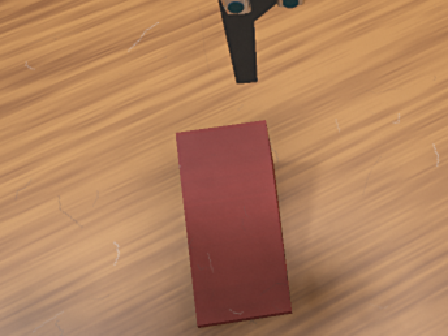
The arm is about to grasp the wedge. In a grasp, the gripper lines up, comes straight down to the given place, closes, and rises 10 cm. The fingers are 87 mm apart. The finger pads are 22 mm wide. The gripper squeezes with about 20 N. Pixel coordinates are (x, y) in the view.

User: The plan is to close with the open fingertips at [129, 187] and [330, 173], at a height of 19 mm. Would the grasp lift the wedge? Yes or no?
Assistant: Yes
